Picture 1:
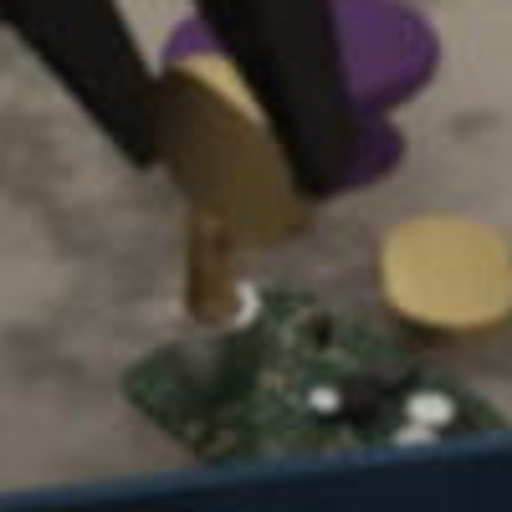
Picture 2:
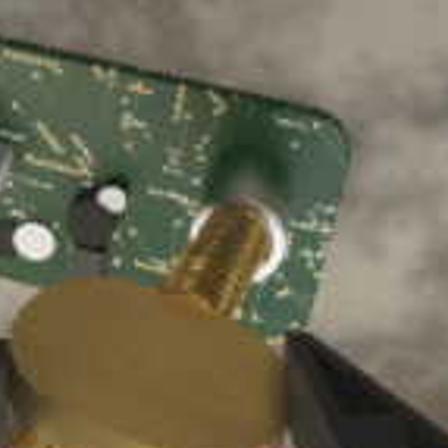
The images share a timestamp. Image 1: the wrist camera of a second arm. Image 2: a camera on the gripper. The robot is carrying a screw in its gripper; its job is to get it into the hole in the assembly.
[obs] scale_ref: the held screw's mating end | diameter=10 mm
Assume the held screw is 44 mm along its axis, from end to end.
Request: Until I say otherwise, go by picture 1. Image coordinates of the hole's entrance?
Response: (216, 303)
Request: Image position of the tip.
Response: (206, 302)
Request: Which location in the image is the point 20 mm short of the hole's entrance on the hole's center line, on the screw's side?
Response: (208, 203)
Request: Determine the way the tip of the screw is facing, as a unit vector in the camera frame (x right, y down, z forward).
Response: [-0.09, 0.80, 0.59]
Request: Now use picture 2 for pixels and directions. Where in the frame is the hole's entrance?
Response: (237, 242)
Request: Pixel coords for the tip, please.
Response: (237, 234)
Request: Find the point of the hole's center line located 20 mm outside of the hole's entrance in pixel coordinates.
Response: (221, 331)
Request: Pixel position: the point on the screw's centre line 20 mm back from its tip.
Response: (185, 318)
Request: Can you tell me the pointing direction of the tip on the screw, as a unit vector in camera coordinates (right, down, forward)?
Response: [0.38, -0.31, 0.87]
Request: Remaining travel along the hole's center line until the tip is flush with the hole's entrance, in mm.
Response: 1.3 mm
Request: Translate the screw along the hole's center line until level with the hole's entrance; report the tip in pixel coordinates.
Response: (238, 229)
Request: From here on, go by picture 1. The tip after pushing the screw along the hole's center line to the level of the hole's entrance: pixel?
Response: (207, 309)
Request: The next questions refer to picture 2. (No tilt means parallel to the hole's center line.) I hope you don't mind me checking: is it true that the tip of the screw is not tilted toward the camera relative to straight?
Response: No
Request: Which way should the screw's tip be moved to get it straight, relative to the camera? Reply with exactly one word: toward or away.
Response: away
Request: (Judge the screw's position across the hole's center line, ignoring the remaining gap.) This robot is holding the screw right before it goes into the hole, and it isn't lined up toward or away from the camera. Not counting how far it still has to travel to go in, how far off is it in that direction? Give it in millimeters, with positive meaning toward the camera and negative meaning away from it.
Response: +2.2 mm
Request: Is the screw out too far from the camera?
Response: No
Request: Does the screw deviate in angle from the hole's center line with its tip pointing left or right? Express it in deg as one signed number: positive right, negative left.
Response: 13
